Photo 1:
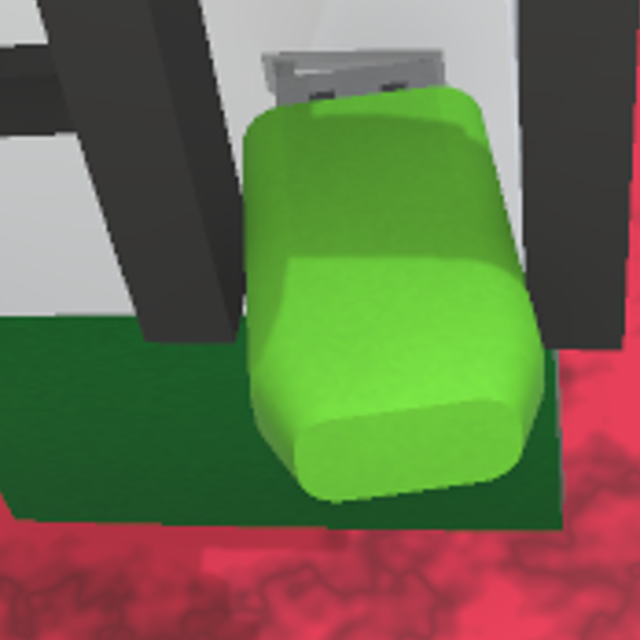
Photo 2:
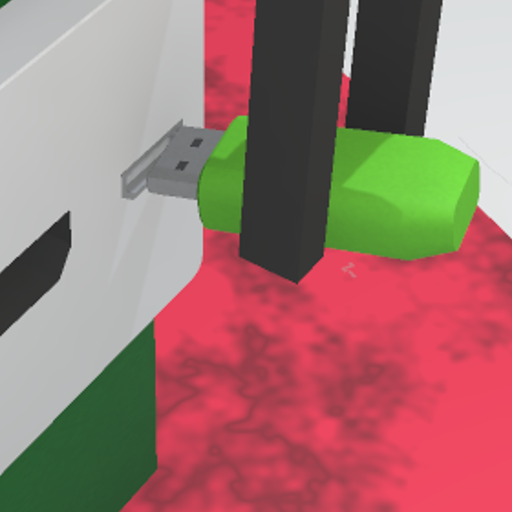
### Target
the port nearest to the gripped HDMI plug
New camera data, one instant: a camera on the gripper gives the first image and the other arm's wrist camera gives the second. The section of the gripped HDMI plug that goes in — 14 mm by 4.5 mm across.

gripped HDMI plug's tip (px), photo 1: (356, 88)
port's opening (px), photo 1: (355, 80)
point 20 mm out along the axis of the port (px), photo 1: (323, 240)
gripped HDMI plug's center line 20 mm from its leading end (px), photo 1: (374, 221)
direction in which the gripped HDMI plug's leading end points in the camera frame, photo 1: [-0.22, -0.67, 0.71]
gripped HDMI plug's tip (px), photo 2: (164, 162)
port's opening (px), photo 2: (152, 163)
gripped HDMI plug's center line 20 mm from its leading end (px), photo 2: (292, 180)
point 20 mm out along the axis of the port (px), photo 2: (267, 212)
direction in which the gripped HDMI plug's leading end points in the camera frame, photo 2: [-0.87, -0.09, 0.48]
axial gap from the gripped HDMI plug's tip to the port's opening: 1.8 mm
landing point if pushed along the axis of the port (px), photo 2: (154, 158)
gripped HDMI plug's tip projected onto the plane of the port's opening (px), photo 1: (359, 75)

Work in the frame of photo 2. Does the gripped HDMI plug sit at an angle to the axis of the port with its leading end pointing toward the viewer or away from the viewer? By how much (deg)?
3° toward

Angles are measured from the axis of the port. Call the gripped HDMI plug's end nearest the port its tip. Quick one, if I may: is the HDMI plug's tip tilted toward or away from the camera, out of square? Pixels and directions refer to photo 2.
Toward

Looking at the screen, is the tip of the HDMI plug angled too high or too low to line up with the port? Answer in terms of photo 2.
Too low

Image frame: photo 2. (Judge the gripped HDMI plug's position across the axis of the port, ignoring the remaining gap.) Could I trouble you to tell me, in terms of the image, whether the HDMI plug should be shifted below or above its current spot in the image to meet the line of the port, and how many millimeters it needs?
Below, 0.8 mm

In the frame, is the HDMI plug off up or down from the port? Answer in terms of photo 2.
up

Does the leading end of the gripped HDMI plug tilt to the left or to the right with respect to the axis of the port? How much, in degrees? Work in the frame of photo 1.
10° left

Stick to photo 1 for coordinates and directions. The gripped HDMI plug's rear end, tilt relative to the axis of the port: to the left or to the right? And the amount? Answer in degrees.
10° right
